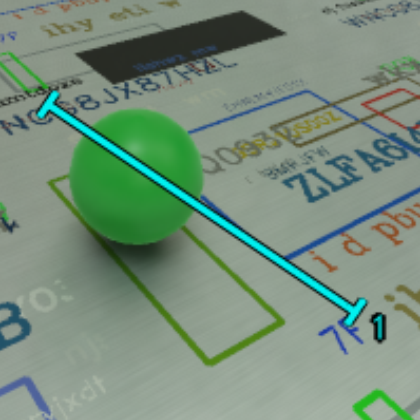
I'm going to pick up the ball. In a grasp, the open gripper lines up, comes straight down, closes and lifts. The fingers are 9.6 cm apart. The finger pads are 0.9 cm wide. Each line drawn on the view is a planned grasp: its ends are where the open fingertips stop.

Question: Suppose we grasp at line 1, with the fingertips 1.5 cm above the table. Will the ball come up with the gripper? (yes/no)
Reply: yes
